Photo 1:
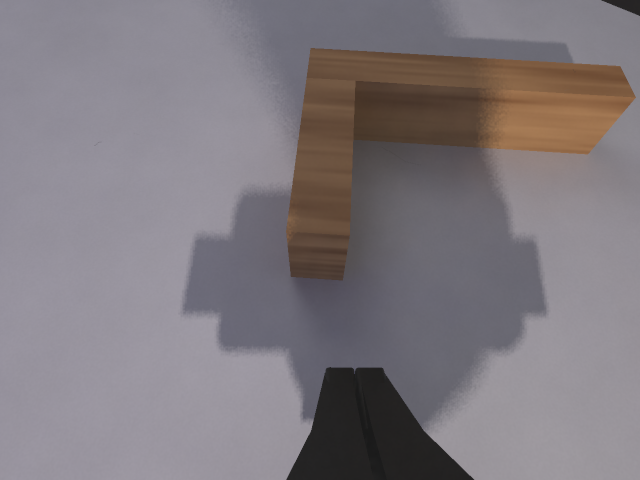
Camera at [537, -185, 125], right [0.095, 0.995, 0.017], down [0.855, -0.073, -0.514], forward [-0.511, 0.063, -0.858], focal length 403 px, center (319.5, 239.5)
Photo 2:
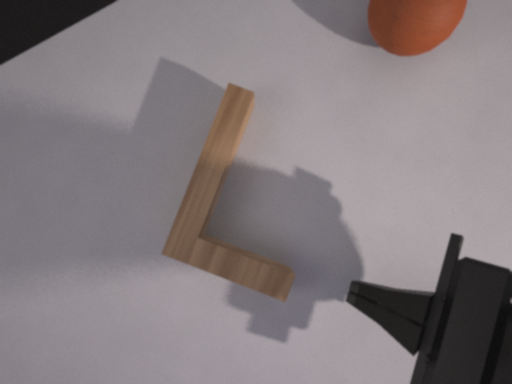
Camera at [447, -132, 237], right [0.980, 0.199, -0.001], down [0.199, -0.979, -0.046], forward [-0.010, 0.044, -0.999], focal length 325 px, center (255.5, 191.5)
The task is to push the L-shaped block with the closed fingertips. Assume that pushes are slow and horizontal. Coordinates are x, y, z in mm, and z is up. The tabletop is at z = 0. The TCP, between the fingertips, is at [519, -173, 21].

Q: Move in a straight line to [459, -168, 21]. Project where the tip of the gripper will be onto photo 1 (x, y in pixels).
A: [343, 196]

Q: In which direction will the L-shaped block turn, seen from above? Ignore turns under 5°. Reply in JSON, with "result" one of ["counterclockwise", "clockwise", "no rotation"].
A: {"result": "clockwise"}
